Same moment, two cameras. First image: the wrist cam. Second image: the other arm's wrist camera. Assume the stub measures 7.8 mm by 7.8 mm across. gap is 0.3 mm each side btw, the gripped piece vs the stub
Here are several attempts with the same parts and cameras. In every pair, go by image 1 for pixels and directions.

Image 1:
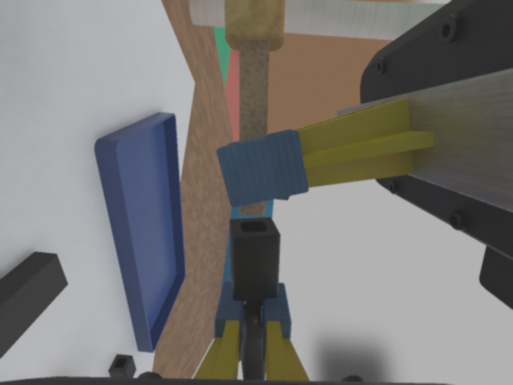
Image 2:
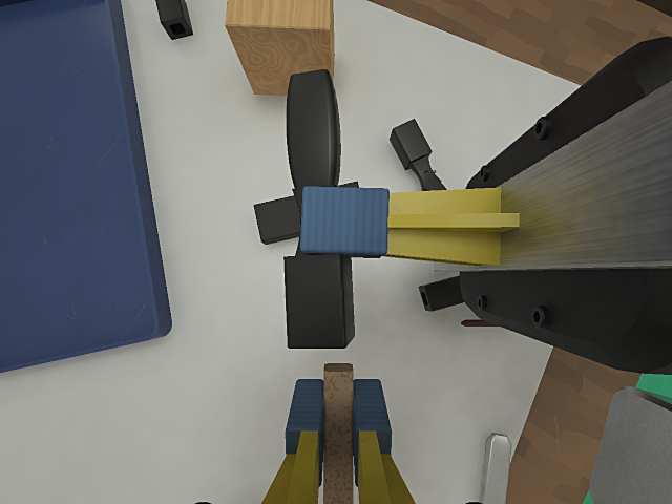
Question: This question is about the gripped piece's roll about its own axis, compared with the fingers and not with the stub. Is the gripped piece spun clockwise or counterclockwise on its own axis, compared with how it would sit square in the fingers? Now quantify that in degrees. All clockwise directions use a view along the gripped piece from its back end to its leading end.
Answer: Clockwise, 9°

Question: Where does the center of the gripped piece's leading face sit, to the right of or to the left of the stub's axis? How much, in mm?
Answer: Right, 0.5 mm

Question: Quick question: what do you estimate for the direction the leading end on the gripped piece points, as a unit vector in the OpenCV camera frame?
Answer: [0.01, -0.95, -0.31]

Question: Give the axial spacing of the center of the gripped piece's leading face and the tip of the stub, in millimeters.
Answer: 6.8 mm

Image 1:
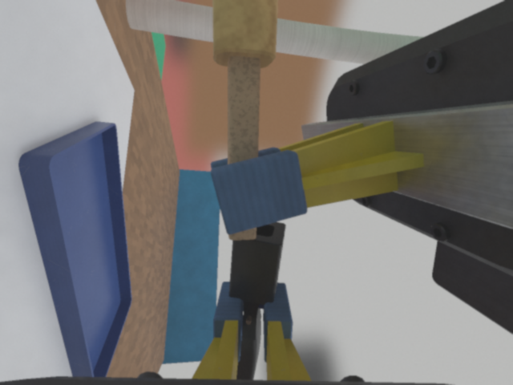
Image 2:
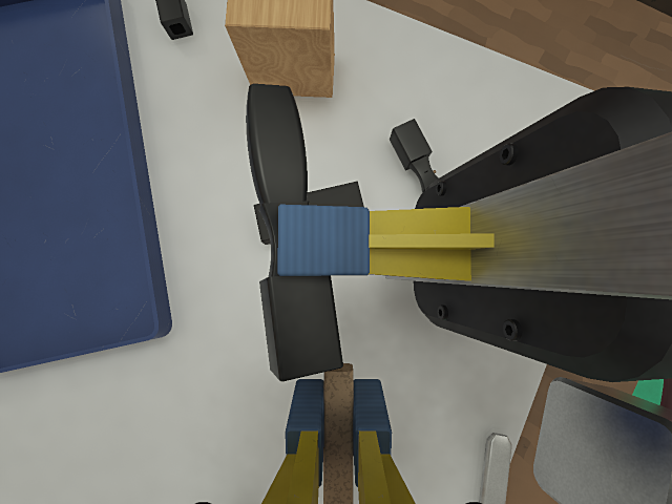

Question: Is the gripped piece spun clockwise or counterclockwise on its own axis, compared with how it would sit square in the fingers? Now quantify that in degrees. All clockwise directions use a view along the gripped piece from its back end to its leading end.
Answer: Counterclockwise, 10°

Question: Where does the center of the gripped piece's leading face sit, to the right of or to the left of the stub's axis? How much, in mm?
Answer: Right, 6.0 mm

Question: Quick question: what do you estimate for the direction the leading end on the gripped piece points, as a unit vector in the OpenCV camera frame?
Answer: [0.10, -0.93, -0.35]

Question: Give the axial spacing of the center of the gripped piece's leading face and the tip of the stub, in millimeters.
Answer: 1.7 mm

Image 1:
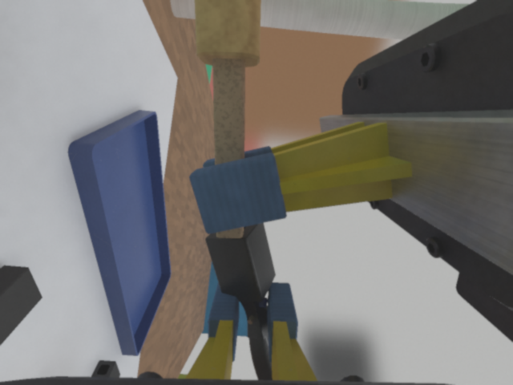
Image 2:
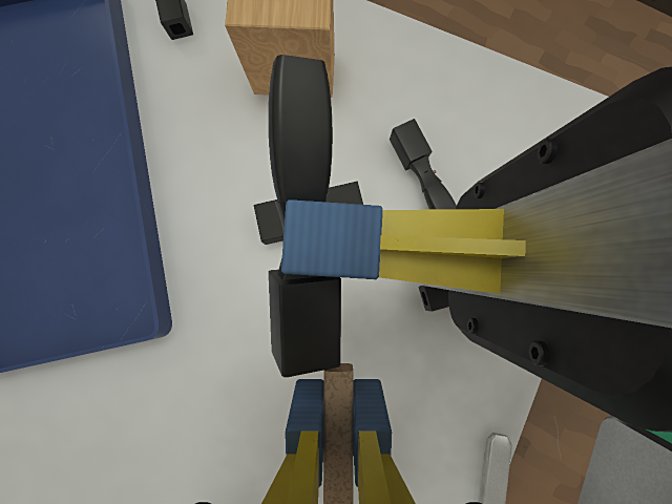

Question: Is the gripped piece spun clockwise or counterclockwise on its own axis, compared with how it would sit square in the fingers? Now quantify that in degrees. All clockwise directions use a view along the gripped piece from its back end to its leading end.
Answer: Counterclockwise, 22°

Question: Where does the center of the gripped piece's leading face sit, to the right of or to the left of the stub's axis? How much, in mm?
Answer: Right, 1.3 mm

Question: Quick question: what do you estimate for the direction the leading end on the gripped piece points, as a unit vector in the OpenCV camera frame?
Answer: [-0.22, -0.93, -0.28]

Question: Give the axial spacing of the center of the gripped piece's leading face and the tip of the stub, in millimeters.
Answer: 2.4 mm
